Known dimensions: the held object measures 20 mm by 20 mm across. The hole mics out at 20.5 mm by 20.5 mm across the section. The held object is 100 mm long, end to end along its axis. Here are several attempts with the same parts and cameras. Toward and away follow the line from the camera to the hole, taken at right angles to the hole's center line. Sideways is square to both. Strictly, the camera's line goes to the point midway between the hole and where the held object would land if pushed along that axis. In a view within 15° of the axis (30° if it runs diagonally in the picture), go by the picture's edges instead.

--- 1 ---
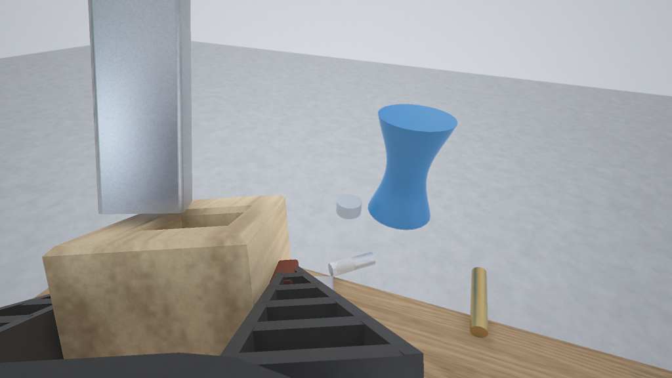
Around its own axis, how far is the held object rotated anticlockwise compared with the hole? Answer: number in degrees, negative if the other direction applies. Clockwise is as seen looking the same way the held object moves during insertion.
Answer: 17

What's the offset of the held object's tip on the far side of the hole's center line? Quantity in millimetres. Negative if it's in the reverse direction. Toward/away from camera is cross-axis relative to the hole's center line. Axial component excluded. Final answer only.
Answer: 11.1

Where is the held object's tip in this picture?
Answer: (151, 206)

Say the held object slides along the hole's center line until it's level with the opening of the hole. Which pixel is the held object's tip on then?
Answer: (152, 216)

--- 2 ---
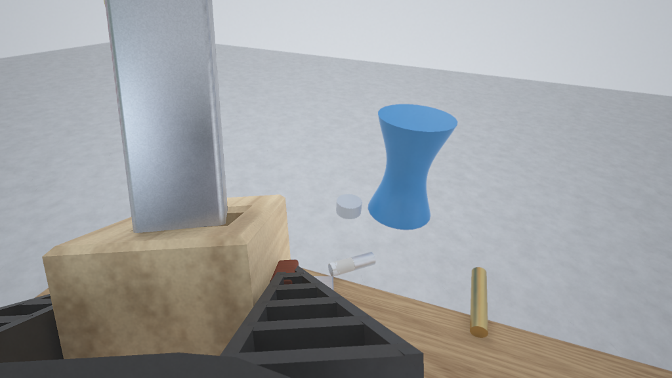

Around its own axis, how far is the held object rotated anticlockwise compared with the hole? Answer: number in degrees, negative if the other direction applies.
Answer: 16

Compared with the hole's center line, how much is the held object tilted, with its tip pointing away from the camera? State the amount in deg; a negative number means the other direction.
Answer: 1

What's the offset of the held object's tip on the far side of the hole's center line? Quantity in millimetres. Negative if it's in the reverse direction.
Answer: -3.9

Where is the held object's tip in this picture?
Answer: (186, 219)

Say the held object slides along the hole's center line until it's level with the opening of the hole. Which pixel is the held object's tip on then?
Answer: (187, 221)

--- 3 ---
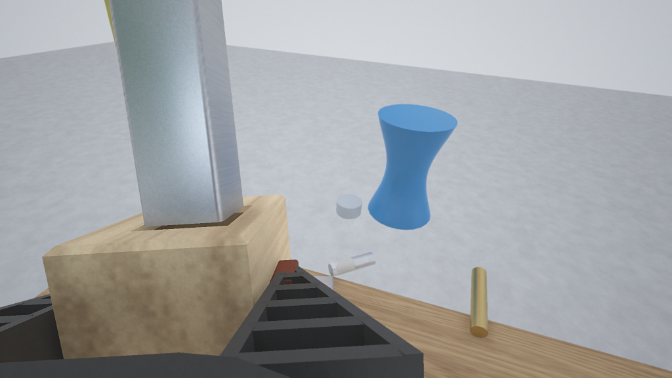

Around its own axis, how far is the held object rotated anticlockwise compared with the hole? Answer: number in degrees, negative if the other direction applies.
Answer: 0

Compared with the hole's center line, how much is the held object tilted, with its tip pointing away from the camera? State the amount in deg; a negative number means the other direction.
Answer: 0

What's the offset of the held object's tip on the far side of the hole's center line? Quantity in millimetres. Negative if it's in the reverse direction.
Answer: 0.0

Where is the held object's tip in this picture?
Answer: (199, 214)

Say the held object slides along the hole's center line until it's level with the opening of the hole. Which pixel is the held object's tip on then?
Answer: (199, 216)

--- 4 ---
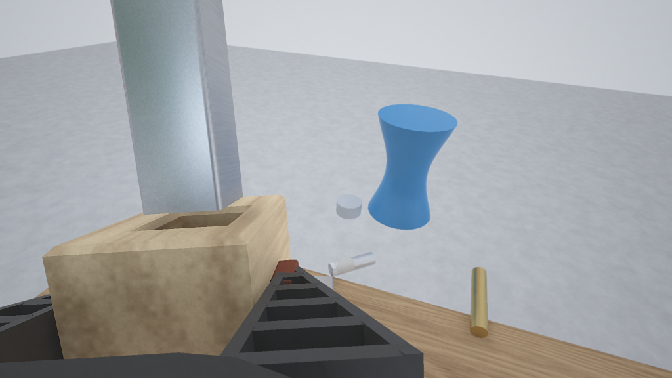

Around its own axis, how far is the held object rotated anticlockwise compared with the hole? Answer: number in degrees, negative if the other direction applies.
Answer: 0

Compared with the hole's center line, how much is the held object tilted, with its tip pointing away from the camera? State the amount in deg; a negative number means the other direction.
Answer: 0

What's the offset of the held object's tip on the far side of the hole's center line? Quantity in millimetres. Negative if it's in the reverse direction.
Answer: 0.1

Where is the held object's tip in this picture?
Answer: (198, 204)

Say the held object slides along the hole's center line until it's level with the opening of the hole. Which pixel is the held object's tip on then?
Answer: (199, 216)
